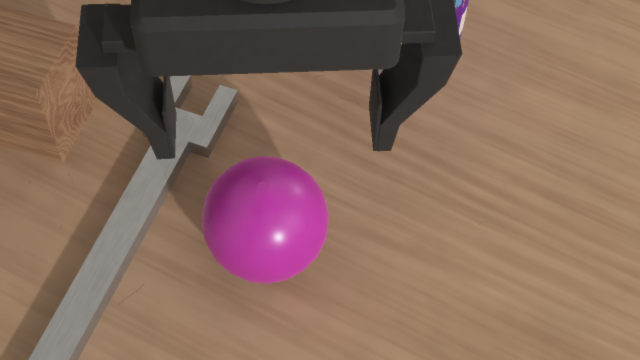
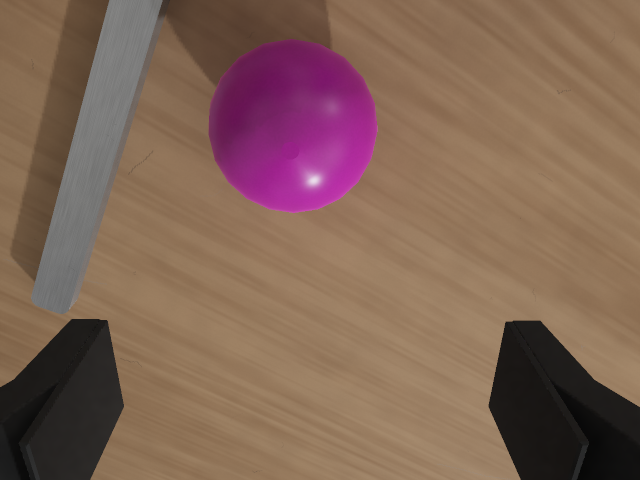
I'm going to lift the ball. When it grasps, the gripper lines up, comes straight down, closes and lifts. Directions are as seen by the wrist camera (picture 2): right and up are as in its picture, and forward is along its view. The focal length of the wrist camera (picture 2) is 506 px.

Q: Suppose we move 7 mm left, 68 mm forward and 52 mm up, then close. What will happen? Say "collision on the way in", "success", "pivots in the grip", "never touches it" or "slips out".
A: slips out

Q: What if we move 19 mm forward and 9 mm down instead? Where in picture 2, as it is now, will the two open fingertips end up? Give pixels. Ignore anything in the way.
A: (149, 381) and (468, 381)
